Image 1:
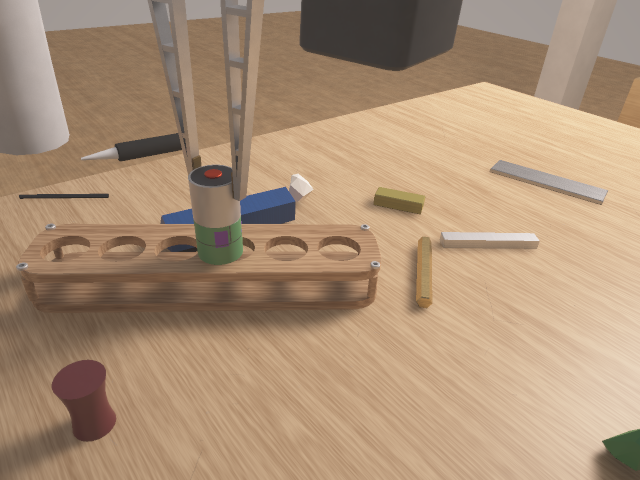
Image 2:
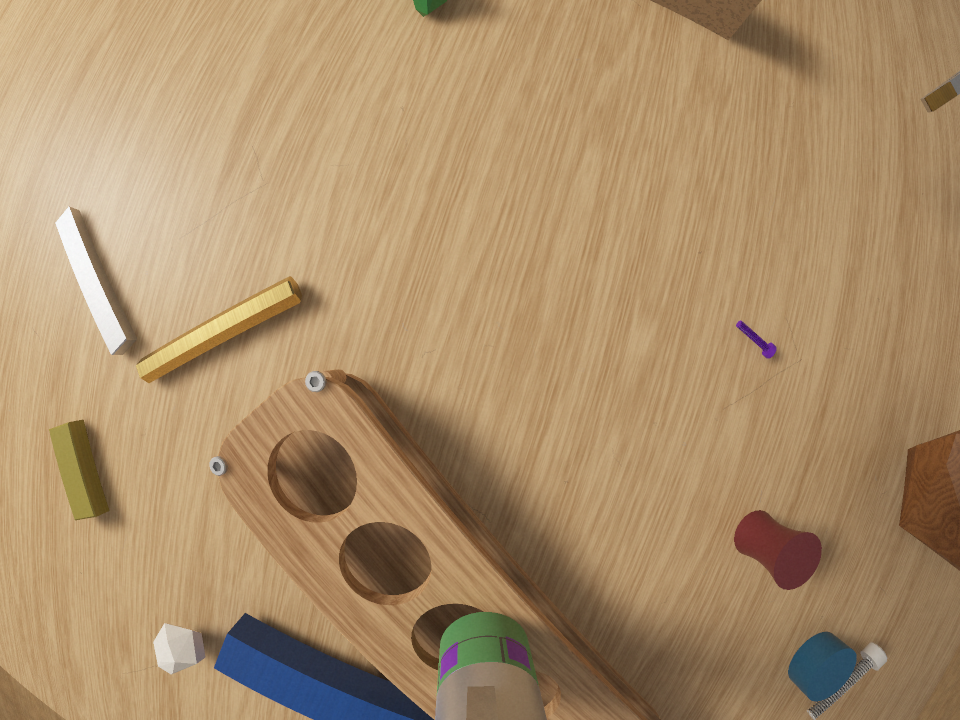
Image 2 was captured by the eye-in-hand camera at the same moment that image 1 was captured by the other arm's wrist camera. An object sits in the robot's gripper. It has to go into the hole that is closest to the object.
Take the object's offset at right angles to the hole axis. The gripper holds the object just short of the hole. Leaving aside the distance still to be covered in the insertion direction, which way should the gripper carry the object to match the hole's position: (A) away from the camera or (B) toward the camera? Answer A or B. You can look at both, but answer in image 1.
A
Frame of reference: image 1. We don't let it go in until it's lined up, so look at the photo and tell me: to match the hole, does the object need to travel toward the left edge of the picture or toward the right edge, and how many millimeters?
Toward the right edge, 7 mm
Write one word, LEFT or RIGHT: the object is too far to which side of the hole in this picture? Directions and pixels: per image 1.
LEFT
